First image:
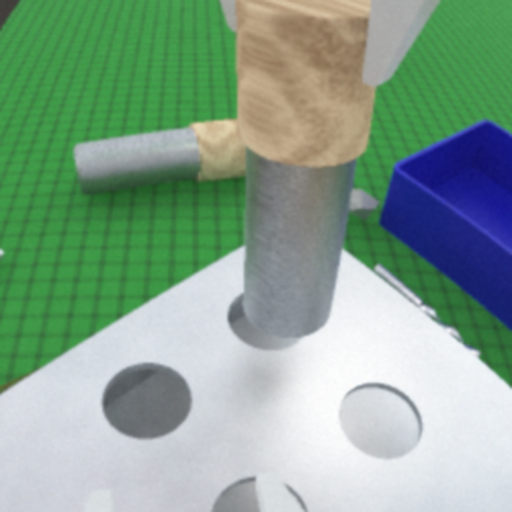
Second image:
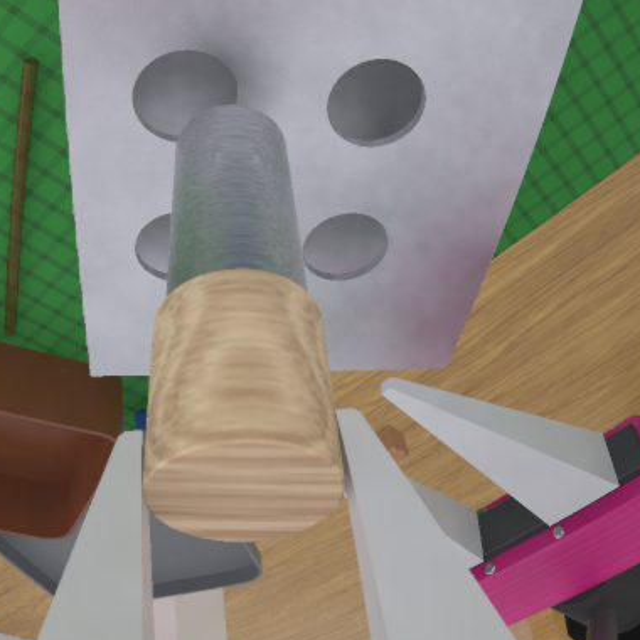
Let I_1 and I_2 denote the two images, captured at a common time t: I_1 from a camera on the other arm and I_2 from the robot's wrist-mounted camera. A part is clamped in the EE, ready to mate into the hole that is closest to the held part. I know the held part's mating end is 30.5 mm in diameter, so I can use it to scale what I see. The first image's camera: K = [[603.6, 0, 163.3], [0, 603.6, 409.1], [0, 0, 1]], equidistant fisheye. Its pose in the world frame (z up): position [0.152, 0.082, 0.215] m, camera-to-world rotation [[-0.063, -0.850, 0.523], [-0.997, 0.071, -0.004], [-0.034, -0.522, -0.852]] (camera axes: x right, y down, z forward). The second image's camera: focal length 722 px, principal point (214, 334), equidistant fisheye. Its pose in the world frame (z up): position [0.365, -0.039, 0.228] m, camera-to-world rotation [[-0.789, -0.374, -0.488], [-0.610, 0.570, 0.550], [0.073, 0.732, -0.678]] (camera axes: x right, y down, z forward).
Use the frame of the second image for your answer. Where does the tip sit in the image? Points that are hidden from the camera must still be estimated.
(230, 148)
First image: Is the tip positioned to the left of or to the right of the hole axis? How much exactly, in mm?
6 mm right
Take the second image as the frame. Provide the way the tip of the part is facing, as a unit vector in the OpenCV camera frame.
[-0.01, -0.73, 0.68]
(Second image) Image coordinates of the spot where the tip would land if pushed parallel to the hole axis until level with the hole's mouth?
(224, 113)
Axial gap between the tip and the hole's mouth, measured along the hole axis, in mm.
20 mm
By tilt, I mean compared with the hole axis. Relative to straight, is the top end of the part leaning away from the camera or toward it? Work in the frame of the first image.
It leans 2 degrees away from the camera.
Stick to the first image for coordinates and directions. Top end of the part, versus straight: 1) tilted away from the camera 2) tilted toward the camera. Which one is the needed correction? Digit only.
2
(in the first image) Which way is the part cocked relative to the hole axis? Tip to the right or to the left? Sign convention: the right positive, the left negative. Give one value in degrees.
3
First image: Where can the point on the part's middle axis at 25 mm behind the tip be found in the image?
(292, 254)
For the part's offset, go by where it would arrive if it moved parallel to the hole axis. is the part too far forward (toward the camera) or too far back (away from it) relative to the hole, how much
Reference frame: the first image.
too far forward, 11 mm
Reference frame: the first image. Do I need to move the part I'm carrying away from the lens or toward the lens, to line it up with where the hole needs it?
I need to move it away from the lens.
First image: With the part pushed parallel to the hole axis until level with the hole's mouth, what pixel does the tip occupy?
(280, 343)
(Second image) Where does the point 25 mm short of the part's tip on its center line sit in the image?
(233, 202)
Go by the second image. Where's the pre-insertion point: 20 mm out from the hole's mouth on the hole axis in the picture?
(188, 132)
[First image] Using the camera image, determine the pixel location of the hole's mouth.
(268, 317)
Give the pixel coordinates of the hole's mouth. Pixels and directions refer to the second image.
(185, 98)
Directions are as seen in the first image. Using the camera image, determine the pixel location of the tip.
(286, 308)
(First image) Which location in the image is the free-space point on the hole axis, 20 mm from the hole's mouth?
(273, 281)
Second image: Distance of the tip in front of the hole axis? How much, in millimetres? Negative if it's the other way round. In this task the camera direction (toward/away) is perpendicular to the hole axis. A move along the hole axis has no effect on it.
-7
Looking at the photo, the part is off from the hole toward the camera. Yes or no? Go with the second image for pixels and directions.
No
